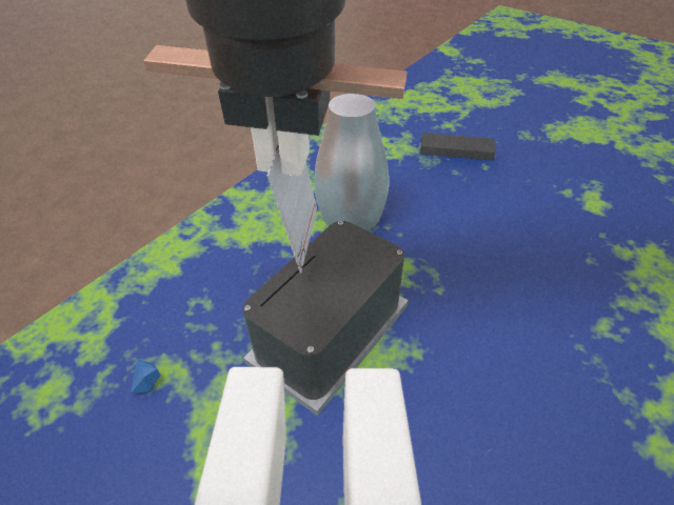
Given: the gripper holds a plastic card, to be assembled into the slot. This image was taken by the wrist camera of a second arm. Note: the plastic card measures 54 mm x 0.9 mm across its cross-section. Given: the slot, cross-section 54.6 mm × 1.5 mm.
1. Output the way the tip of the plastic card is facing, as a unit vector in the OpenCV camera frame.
[0.13, 0.59, 0.79]

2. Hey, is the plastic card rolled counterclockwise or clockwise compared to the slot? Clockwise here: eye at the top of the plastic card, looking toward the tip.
counterclockwise

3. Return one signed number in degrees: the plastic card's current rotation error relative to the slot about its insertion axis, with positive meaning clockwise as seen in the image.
-27

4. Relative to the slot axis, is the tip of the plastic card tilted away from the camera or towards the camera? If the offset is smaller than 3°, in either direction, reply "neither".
away

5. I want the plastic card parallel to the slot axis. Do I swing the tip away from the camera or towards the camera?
towards

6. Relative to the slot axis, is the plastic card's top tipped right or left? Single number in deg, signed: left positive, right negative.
+7

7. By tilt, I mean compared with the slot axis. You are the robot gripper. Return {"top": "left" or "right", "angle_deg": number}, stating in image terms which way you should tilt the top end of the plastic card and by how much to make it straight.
{"top": "right", "angle_deg": 7}

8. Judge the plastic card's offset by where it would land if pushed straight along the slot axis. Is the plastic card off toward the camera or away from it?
away

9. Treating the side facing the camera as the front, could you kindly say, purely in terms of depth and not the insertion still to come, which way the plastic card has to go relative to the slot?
Toward the front

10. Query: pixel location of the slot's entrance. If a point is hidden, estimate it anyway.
(289, 279)

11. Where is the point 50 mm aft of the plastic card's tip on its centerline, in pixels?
(294, 186)

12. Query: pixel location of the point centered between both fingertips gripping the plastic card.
(284, 161)

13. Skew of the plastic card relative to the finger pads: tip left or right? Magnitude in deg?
right, 7°

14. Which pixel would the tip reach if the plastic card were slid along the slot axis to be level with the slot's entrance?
(310, 256)

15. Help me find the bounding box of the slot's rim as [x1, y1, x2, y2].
[260, 256, 315, 306]

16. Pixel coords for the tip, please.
(309, 239)
